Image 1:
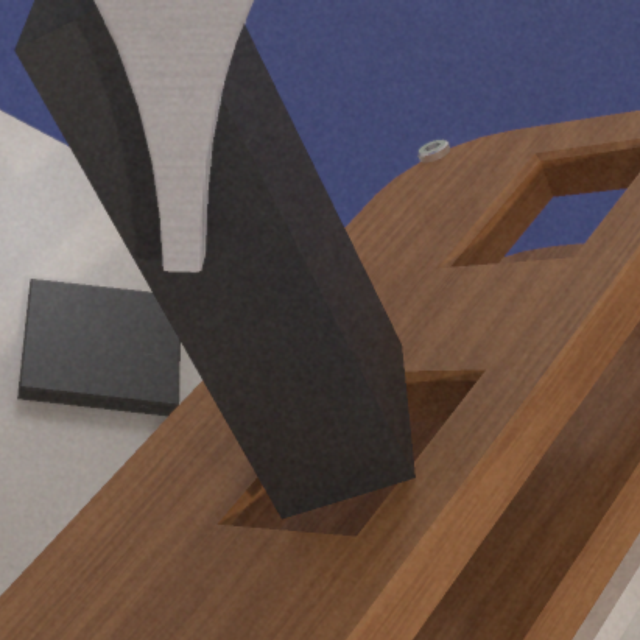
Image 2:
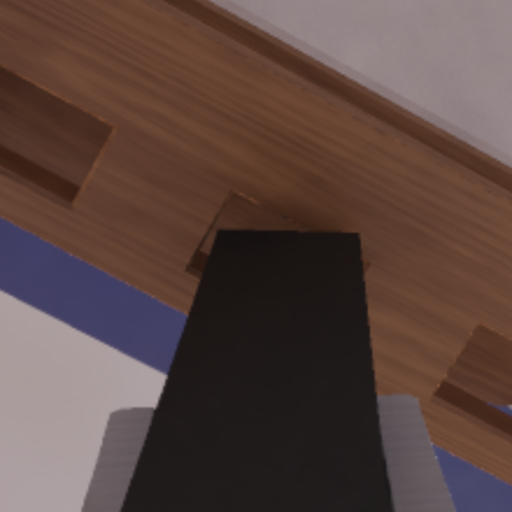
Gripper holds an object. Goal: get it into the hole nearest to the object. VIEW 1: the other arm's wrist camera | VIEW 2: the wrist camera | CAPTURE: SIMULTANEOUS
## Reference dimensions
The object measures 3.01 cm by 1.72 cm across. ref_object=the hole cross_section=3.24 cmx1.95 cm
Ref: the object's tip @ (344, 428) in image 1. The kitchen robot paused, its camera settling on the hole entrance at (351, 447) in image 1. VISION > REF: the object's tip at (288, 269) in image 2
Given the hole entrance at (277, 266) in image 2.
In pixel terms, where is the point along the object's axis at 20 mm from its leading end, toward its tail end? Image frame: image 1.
(281, 310)

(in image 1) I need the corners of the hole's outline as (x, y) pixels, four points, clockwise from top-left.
(349, 376), (475, 374), (353, 530), (226, 520)

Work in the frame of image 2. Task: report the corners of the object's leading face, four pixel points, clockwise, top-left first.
(218, 228), (359, 232), (360, 311), (219, 306)

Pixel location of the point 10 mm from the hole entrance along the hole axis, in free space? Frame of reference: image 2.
(277, 297)

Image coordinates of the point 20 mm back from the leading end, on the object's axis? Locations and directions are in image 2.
(281, 335)

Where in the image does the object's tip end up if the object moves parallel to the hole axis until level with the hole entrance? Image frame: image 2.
(288, 265)

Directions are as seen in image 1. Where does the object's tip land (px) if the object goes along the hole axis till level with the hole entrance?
(348, 438)

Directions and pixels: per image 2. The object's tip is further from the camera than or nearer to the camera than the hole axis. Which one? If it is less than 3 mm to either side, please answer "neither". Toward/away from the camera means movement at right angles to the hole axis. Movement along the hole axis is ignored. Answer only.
neither

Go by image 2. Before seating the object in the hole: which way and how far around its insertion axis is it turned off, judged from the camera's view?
counterclockwise 30°

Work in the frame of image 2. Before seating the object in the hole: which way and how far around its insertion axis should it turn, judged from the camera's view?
clockwise 30°

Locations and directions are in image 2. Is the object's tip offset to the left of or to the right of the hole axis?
right

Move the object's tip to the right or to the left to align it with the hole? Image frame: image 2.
left

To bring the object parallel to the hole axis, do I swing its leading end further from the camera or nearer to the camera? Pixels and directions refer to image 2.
nearer

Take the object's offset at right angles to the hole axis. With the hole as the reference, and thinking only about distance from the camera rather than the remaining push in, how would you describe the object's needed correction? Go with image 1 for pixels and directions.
Closer to the camera

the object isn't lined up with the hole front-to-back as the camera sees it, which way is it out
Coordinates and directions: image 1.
back, away from the camera
